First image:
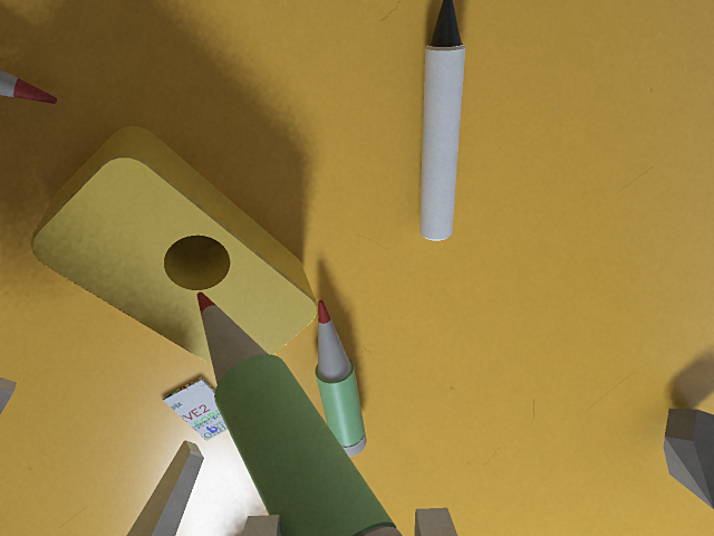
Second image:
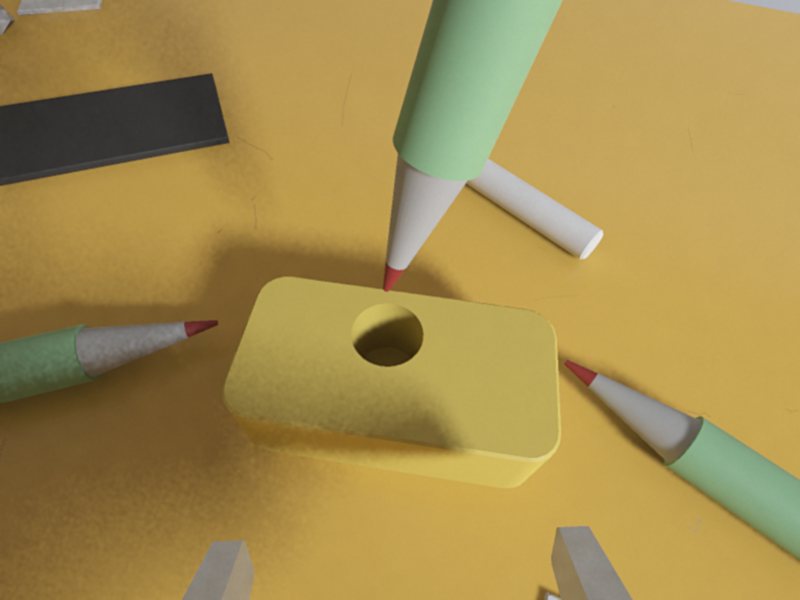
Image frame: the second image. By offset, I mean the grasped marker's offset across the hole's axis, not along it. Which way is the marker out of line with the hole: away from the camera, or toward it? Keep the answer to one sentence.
It is out of line away from the camera.

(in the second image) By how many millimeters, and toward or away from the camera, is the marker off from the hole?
1 mm away from the camera.

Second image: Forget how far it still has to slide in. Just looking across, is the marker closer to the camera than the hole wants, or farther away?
farther away

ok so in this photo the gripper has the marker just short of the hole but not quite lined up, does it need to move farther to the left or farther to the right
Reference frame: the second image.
farther to the right

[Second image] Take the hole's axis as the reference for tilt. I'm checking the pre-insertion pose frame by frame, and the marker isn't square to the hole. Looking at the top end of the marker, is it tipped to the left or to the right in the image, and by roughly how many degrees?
To the right, about 13.8°

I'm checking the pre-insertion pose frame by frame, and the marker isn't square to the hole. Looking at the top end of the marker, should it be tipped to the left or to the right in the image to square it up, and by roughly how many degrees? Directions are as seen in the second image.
To the left, about 13.8°

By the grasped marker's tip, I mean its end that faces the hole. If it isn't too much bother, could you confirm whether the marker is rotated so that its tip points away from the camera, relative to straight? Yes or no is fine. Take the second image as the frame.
No

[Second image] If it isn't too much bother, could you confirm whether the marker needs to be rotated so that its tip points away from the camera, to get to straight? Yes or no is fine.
Yes

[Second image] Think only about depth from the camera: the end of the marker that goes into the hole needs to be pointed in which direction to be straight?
Away from the camera
